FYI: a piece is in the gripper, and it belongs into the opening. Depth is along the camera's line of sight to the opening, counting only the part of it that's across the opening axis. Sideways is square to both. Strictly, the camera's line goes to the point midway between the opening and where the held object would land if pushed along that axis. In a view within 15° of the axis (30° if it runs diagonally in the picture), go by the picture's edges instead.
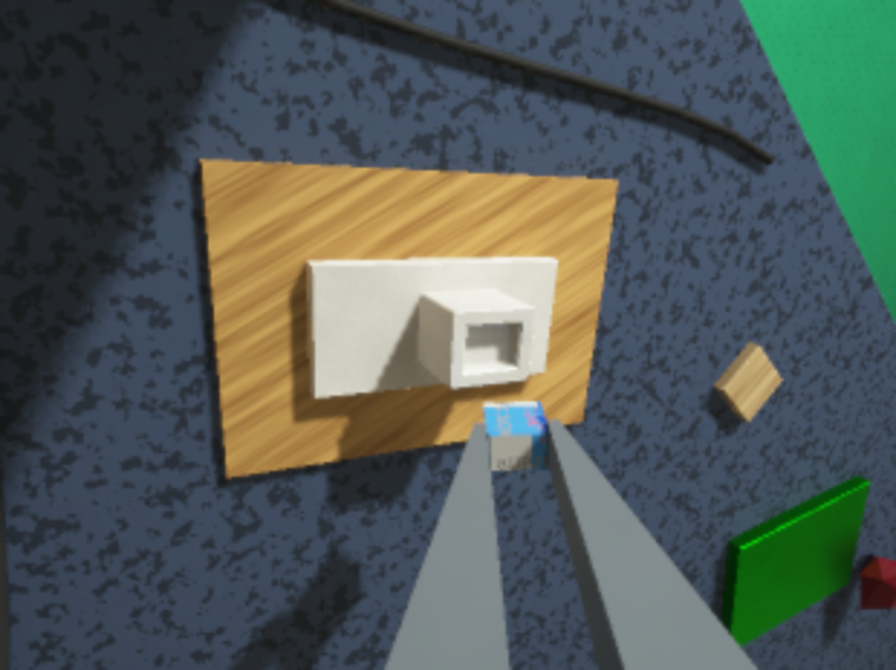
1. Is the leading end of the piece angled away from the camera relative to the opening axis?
yes
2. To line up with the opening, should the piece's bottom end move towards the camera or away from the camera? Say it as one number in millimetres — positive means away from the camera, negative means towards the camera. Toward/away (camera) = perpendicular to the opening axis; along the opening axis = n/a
-13.8
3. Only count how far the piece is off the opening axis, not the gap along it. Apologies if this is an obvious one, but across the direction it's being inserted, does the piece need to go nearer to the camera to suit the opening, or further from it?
nearer
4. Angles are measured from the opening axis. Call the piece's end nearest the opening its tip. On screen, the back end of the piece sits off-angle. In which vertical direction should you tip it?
Up
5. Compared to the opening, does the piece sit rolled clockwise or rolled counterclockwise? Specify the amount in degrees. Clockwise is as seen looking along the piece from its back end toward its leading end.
7° counterclockwise
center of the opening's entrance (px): (493, 348)
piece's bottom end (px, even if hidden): (512, 420)
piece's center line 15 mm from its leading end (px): (516, 442)
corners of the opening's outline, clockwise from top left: (468, 327), (521, 323), (516, 367), (464, 372)
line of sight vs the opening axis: 35°
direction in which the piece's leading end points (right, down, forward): [-0.03, -0.41, 0.91]
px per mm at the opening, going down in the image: 3.3
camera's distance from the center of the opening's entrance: 20.3 cm
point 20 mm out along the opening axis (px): (527, 369)
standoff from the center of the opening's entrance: 10.8 mm
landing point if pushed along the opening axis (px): (495, 407)
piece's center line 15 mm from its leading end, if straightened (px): (538, 440)
